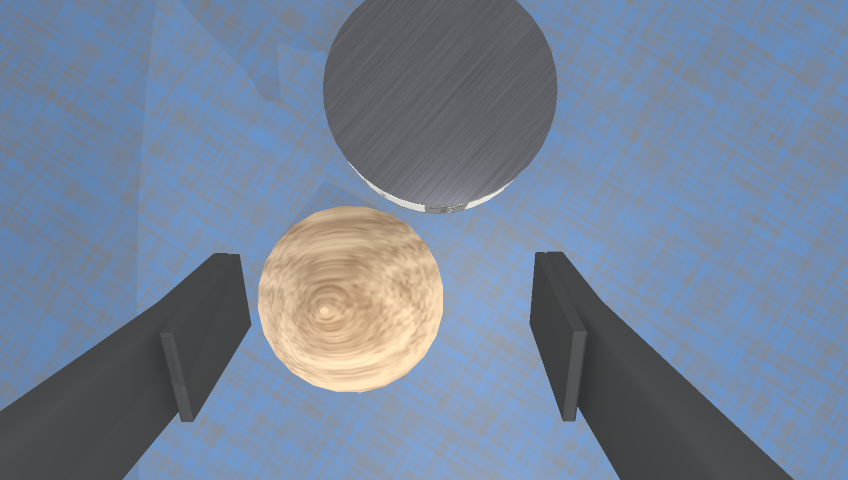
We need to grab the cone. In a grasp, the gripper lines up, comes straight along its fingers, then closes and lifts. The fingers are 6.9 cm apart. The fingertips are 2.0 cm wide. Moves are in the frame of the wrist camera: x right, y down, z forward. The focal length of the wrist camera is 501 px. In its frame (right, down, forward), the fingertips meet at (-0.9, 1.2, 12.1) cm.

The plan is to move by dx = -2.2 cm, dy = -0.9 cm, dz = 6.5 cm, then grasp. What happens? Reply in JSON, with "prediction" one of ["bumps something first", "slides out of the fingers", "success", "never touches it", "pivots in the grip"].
{"prediction": "slides out of the fingers"}

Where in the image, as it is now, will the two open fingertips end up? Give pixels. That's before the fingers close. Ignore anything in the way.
(249, 249) and (435, 248)
